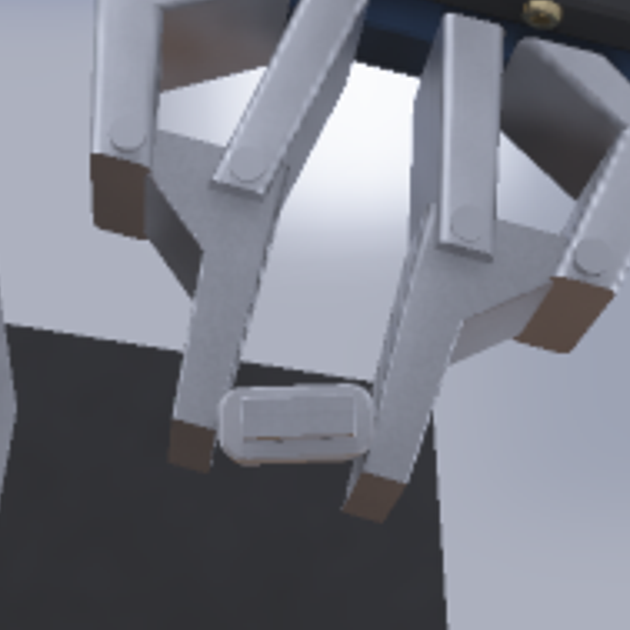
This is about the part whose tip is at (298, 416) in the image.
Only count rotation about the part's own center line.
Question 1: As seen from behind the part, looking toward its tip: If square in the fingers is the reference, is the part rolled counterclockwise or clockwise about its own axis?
Clockwise
